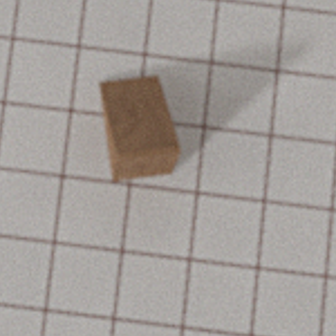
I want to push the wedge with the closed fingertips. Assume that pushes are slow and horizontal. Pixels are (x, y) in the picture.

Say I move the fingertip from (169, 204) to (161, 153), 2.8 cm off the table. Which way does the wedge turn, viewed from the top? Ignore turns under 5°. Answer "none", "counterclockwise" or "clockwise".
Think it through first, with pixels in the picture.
In the picture, it goes mostly up.
The center of mass is at (139, 134). Projected to the push's height, it's at (141, 127).
The push's line passes right of the center of mass.
Pushing up, right of the center of mass, turns it counterclockwise.
Answer: counterclockwise
